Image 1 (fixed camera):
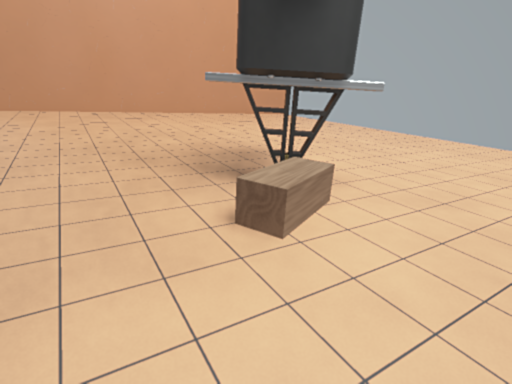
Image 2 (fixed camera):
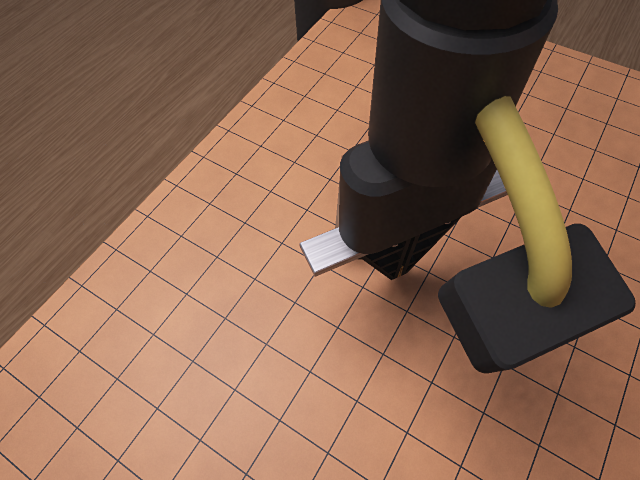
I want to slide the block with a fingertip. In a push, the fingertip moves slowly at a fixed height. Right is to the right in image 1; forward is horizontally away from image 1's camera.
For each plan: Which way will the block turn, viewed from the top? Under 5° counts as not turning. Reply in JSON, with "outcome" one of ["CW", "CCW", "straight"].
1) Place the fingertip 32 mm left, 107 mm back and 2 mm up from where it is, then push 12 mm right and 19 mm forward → {"outcome": "straight"}
